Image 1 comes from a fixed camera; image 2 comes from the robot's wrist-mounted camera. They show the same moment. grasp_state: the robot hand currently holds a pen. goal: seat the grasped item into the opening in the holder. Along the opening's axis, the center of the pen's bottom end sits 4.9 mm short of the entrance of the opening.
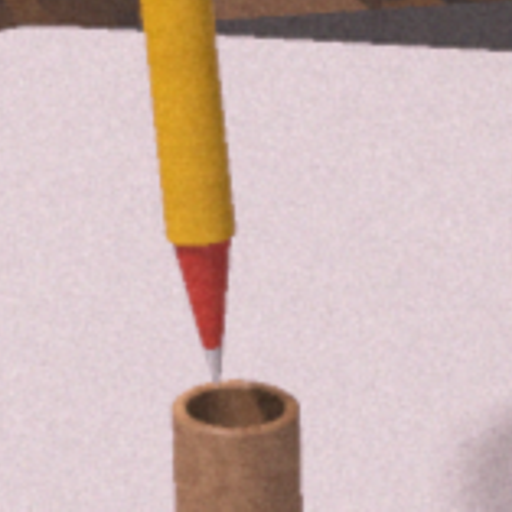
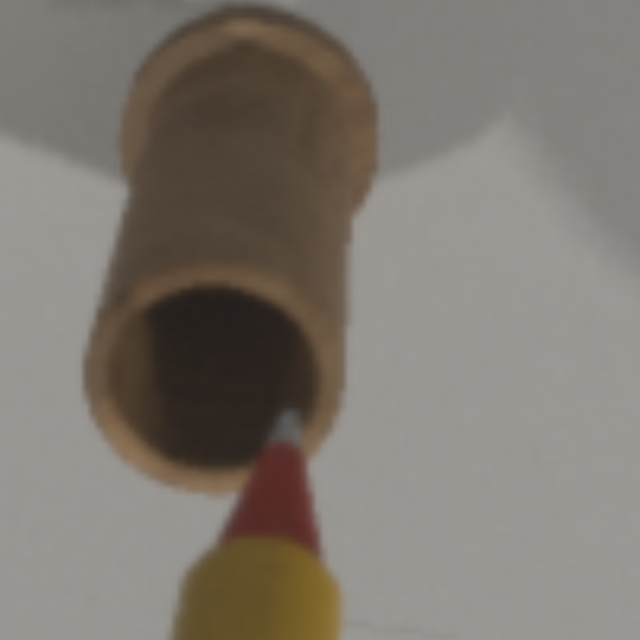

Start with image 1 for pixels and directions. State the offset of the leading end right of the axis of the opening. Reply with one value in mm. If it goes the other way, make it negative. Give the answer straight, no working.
-2
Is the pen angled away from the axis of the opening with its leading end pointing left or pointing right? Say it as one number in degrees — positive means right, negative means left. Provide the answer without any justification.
4.3
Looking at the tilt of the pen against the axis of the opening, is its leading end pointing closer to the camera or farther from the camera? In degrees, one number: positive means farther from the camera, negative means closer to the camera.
-5.3
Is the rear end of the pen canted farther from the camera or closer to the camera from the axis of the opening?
Farther
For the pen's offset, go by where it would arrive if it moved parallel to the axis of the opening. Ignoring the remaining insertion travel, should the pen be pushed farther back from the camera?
Yes.
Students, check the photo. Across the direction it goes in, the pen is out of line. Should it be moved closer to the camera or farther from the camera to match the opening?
Farther
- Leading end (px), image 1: (216, 382)
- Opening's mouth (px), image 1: (235, 404)
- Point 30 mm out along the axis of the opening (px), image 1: (229, 184)
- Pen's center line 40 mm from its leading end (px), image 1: (184, 77)
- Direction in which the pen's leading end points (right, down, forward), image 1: [0.10, 0.99, 0.01]
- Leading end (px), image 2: (289, 416)
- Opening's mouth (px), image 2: (213, 381)
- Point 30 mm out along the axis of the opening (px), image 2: (176, 625)
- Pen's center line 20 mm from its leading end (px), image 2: (259, 611)
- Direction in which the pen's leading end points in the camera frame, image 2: [0.05, -0.46, 0.89]
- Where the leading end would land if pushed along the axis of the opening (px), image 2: (292, 382)
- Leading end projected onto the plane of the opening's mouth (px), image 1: (217, 419)
